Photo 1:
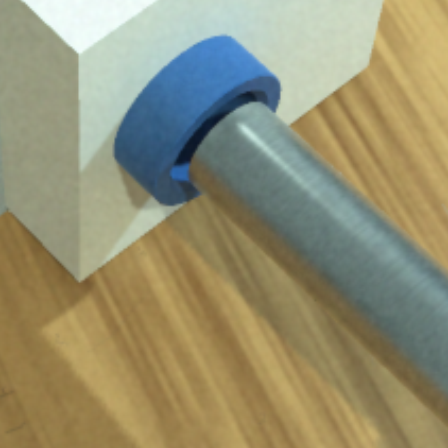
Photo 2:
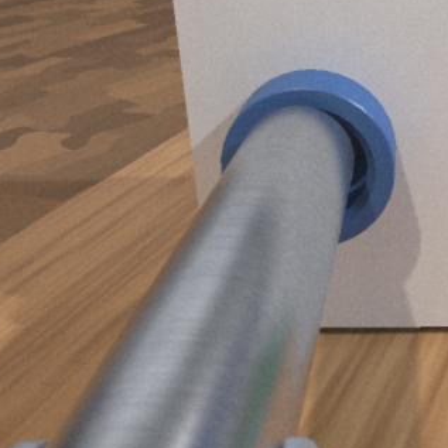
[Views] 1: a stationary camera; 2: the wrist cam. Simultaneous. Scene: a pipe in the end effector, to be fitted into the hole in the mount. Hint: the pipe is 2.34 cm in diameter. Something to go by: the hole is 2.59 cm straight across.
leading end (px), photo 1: (228, 144)
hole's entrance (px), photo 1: (219, 141)
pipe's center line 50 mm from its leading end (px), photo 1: (392, 296)
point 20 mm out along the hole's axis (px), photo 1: (282, 201)
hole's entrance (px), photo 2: (307, 171)
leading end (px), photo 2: (299, 158)
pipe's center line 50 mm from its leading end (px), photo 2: (251, 274)
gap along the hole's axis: 3.7 mm
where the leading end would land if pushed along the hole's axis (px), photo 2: (301, 152)
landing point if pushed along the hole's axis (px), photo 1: (216, 133)

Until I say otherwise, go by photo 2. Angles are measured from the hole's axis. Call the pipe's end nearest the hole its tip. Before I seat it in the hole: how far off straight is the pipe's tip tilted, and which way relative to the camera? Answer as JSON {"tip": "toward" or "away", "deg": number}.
{"tip": "away", "deg": 2}

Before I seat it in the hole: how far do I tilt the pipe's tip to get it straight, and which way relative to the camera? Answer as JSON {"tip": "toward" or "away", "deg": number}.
{"tip": "toward", "deg": 2}

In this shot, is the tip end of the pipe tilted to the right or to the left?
It's tilted to the right.

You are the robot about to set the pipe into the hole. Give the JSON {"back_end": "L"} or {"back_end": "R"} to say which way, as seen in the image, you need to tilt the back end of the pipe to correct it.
{"back_end": "R"}

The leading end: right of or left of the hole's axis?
left

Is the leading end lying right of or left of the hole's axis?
left

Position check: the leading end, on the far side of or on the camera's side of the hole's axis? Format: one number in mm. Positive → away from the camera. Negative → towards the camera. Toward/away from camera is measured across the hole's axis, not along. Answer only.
-3.9

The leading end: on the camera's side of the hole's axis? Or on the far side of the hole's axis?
camera's side
